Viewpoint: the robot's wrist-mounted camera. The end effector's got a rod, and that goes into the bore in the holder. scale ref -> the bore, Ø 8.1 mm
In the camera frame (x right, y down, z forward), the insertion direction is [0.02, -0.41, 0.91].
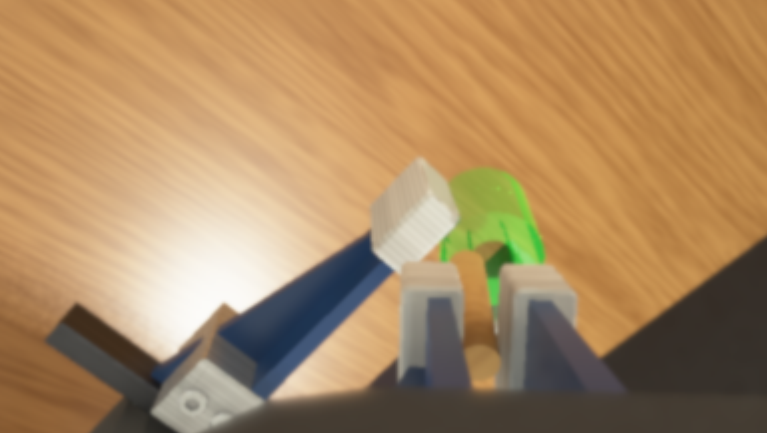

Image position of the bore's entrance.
[492, 260]
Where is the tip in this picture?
[466, 266]
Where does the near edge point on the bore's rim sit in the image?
[489, 241]
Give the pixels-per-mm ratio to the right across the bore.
5.3
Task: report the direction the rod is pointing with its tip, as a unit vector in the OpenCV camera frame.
[0.02, -0.44, 0.90]
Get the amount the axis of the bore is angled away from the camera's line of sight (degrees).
28.0
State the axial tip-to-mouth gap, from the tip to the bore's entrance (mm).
3.4
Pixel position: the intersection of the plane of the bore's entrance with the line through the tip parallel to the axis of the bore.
[464, 257]
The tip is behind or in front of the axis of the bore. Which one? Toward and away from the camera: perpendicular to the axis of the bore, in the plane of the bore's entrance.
in front
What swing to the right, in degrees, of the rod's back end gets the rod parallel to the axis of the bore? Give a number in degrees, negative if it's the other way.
+0.6
